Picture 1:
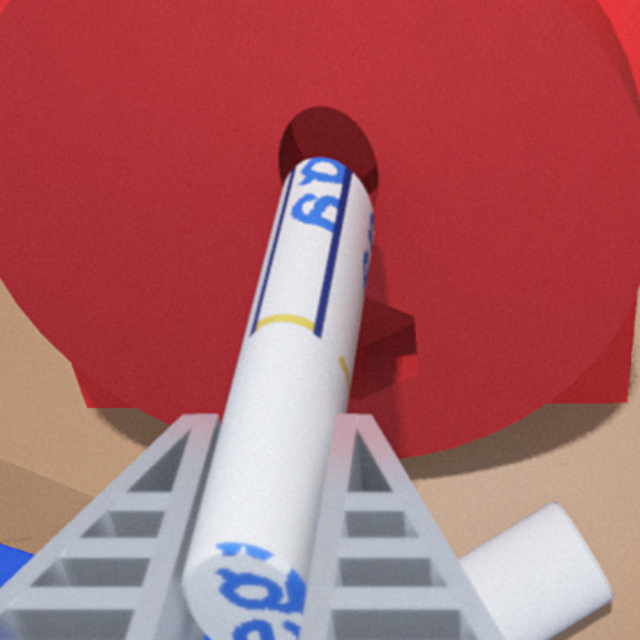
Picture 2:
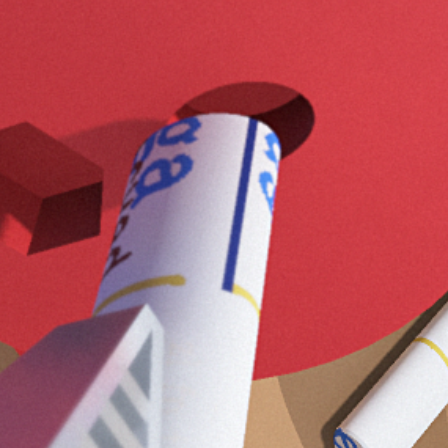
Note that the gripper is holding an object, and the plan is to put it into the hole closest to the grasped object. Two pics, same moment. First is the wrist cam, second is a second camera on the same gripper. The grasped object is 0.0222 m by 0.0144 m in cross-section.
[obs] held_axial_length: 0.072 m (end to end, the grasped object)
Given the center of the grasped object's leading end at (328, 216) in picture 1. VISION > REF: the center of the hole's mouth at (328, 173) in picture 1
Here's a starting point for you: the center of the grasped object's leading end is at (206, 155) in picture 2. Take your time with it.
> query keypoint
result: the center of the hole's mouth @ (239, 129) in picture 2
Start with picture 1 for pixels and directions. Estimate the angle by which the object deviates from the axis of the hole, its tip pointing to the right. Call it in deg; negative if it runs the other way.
1
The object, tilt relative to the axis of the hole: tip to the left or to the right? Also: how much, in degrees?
1° right
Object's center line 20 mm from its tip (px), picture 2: (189, 242)
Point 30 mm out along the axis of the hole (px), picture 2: (223, 263)
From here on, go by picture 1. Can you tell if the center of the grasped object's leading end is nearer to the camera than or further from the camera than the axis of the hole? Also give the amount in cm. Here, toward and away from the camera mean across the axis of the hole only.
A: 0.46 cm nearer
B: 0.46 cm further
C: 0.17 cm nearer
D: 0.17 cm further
B
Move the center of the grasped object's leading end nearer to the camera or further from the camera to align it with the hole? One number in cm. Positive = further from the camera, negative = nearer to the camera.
-0.46
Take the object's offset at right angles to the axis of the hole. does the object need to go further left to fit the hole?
yes
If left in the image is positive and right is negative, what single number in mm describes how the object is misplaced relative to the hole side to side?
-1.0 mm
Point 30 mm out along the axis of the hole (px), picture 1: (306, 296)
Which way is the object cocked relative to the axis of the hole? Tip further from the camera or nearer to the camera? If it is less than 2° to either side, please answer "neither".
neither
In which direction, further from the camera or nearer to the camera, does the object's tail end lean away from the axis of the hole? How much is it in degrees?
1° further
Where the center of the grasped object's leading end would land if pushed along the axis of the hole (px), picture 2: (209, 136)
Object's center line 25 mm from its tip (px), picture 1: (306, 324)
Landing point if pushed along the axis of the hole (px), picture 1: (331, 199)
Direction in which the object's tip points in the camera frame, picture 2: [0.02, -0.69, 0.72]
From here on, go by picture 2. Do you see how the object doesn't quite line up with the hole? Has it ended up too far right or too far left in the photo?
It's ended up too far left.
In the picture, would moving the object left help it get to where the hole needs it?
No
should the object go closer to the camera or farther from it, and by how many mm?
closer to the camera, 2.2 mm
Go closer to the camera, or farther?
Closer.
